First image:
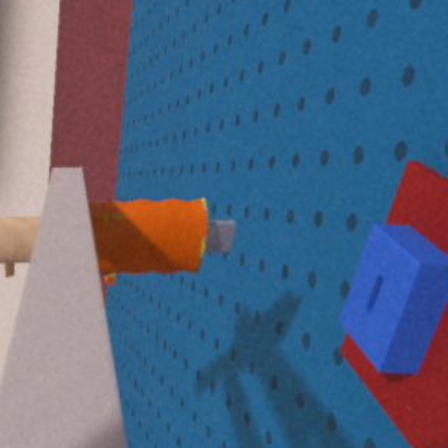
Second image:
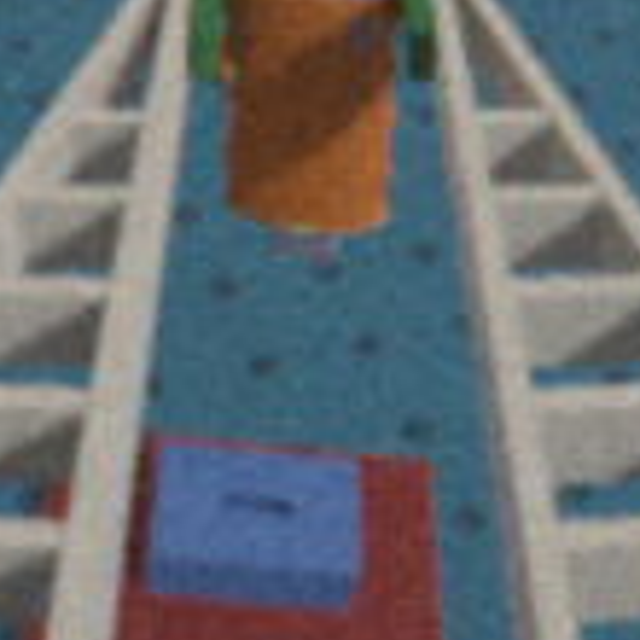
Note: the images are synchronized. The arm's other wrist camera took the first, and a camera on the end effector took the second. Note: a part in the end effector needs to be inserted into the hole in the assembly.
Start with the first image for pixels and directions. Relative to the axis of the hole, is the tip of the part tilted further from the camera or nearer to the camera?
Nearer
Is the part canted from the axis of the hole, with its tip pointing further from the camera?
No
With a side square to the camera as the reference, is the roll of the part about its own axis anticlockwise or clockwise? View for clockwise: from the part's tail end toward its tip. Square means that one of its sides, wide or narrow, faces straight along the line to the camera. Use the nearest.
Clockwise
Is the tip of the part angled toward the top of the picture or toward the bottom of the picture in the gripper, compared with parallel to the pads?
Down
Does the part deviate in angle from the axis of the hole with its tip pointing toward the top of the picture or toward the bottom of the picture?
Up
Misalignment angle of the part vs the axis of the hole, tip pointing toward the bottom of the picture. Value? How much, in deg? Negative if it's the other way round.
-5
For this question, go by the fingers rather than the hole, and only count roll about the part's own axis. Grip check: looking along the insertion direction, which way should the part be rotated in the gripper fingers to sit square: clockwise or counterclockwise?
Counterclockwise
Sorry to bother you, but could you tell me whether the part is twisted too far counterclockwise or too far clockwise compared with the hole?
Clockwise
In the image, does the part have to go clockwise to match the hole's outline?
No.
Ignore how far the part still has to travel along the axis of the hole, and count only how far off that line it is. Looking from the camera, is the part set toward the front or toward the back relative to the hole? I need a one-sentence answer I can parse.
It is set toward the back.
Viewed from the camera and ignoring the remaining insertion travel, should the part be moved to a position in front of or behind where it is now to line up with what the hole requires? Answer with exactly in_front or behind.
in_front
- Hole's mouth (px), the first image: (374, 295)
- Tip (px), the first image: (232, 236)
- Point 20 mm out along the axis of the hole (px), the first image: (264, 288)
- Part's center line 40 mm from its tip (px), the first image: (19, 240)
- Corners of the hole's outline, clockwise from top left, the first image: (378, 273), (384, 279), (369, 317), (364, 311)
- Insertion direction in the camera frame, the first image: [0.99, 0.08, 0.15]
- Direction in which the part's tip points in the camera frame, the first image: [1.00, -0.02, 0.10]
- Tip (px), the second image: (301, 254)
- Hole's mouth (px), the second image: (256, 504)
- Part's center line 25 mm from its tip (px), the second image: (309, 46)
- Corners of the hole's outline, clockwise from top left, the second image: (218, 493), (293, 500), (293, 515), (217, 507)
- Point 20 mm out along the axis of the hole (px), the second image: (281, 375)
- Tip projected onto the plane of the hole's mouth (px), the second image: (275, 390)
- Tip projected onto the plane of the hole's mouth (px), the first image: (335, 244)
